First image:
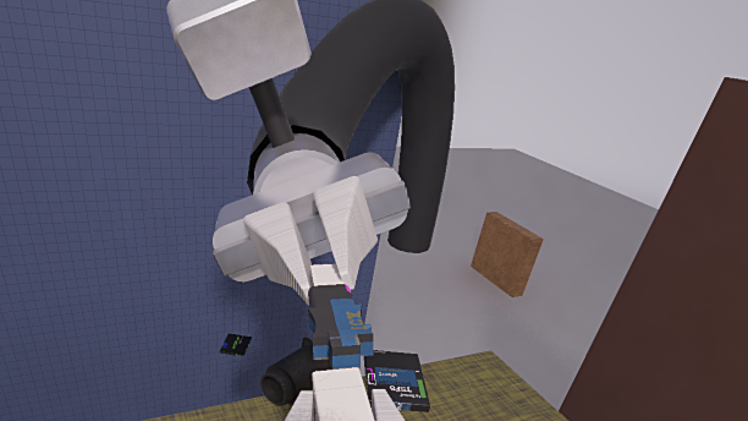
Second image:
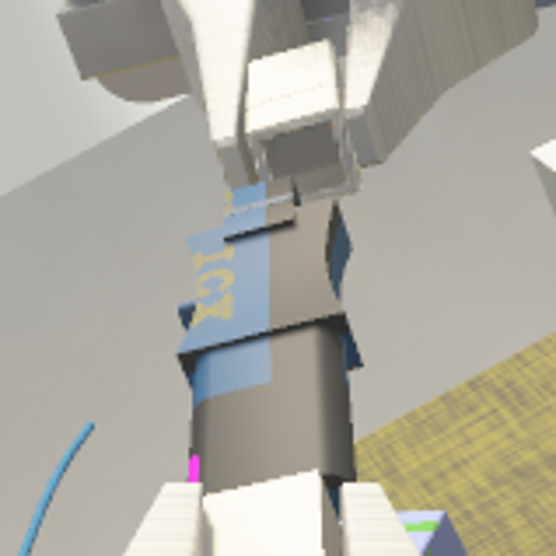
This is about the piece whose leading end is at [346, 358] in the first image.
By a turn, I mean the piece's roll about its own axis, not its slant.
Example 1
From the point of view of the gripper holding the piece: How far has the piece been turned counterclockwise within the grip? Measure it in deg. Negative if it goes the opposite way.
+17.1
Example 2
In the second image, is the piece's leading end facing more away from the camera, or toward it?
away
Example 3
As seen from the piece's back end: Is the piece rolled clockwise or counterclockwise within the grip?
counterclockwise
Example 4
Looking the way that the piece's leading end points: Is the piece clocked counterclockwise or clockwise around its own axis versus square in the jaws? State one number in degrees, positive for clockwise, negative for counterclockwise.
-17.1
